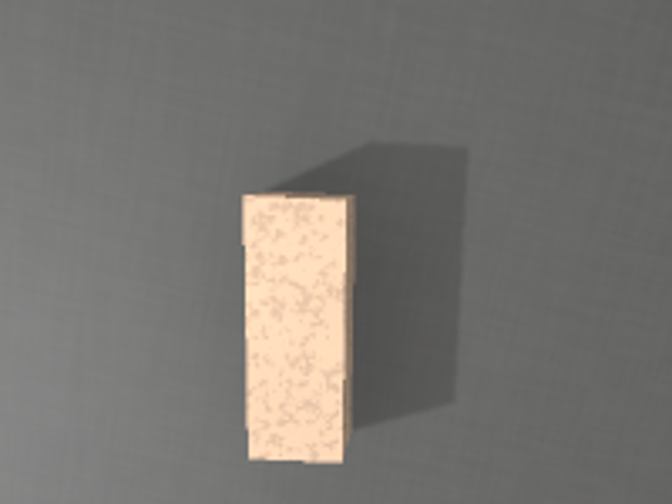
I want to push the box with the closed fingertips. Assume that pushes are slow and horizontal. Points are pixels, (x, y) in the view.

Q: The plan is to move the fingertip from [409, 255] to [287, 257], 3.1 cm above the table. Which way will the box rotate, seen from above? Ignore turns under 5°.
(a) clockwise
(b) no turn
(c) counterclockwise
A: c
